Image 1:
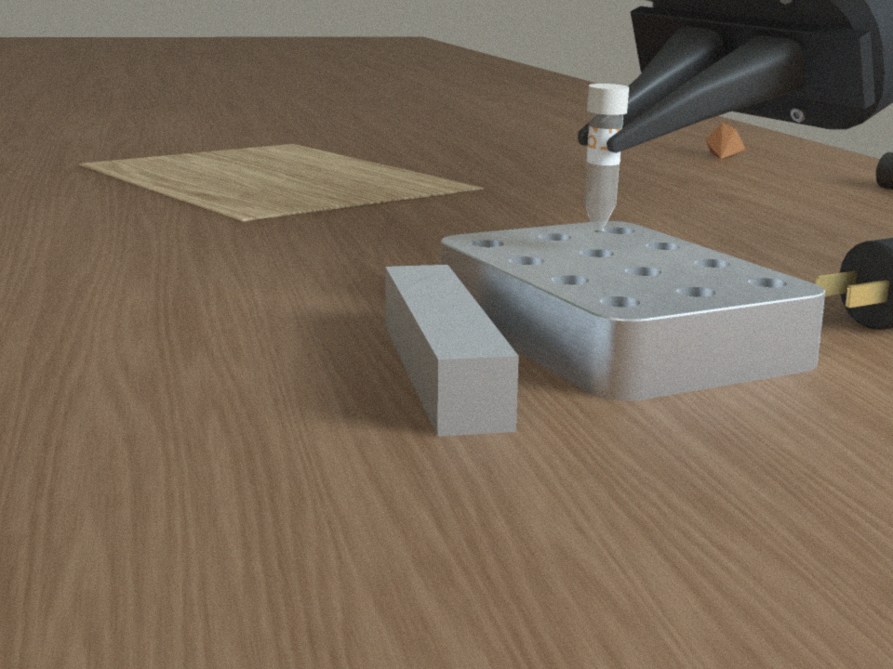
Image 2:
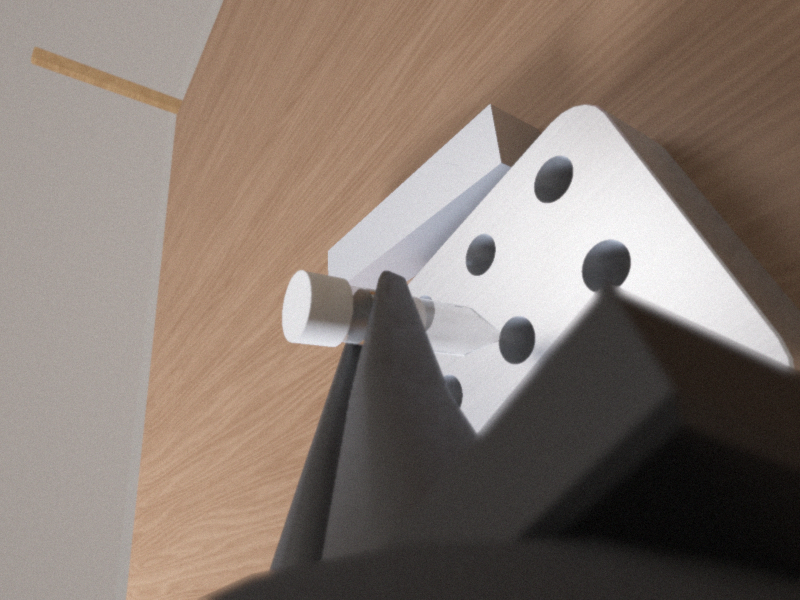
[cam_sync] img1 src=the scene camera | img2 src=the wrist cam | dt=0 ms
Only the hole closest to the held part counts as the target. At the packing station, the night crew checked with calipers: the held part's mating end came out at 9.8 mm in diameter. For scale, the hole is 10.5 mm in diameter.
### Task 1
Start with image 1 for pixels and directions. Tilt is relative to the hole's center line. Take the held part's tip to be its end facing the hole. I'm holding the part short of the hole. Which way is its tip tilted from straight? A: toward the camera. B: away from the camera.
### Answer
B

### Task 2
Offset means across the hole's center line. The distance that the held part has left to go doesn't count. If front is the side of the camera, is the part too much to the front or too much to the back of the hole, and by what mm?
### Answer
Too much to the back, 0.8 mm.
